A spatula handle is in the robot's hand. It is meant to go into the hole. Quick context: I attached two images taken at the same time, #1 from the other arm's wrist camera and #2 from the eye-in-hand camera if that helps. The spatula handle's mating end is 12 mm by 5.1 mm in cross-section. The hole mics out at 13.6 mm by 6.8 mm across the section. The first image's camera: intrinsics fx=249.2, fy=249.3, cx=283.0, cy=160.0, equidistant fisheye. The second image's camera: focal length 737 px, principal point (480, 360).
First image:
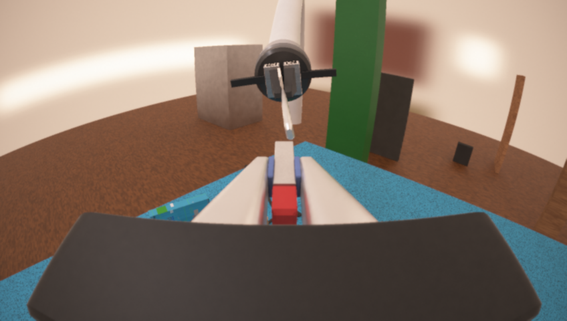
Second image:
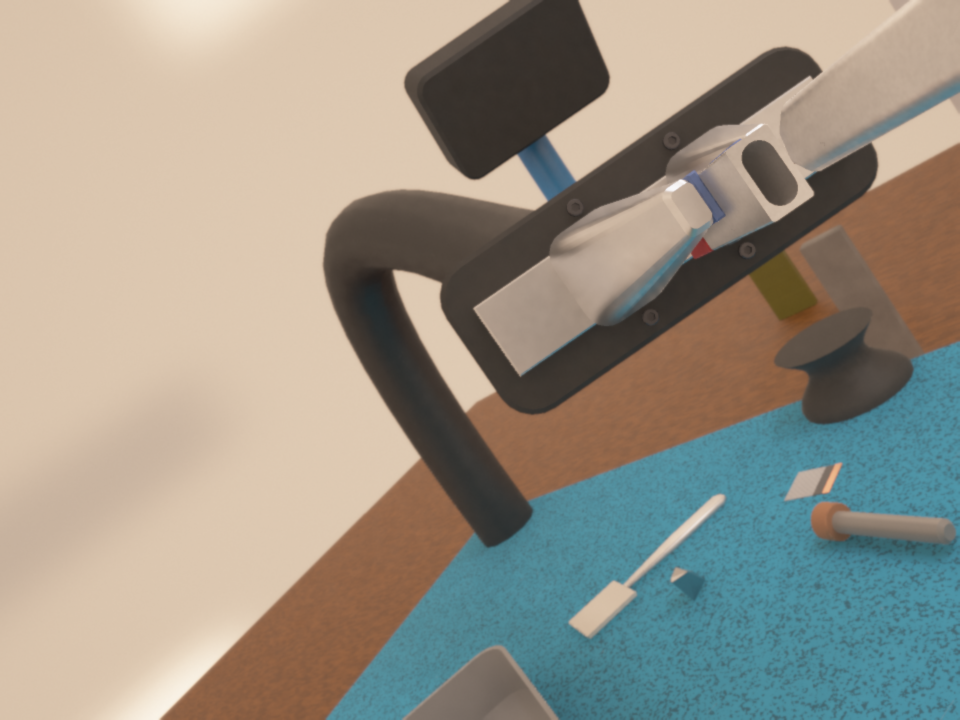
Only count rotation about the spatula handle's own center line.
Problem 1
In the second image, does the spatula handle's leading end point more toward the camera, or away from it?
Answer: Away

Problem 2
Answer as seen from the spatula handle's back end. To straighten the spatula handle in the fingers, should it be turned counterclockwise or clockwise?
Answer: Counterclockwise
